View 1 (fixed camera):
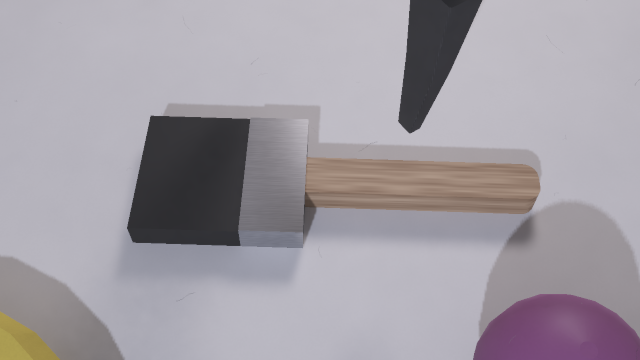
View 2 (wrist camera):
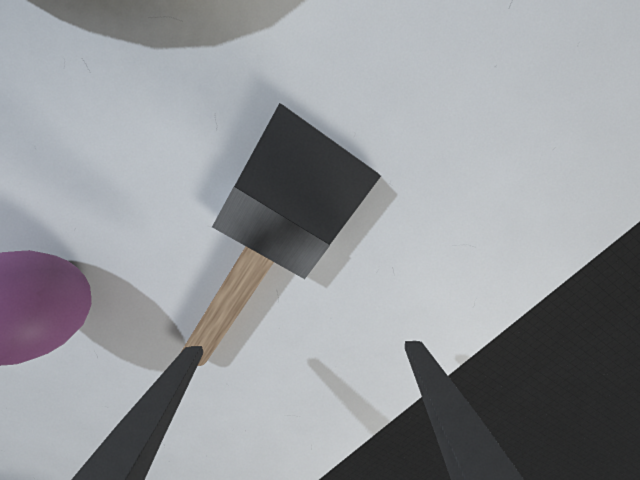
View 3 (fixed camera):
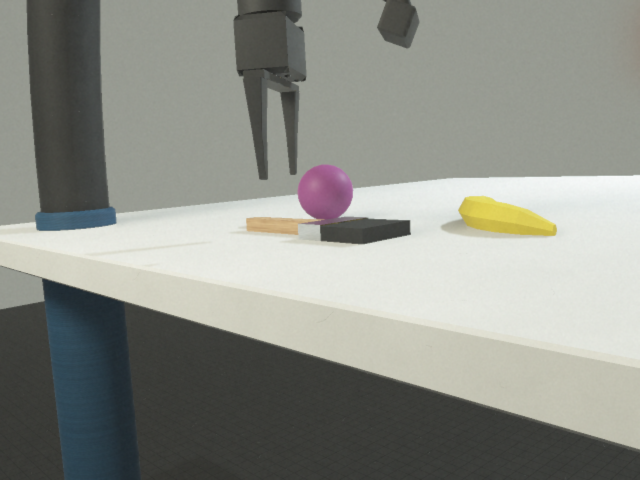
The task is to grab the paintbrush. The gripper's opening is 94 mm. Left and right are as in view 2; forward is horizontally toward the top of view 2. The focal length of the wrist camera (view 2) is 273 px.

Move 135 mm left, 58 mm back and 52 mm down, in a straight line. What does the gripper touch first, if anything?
The paintbrush

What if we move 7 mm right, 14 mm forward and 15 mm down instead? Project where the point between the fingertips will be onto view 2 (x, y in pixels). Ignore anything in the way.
(319, 302)

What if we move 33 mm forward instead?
(301, 287)

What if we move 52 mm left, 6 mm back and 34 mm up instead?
(155, 430)

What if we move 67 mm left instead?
(159, 347)
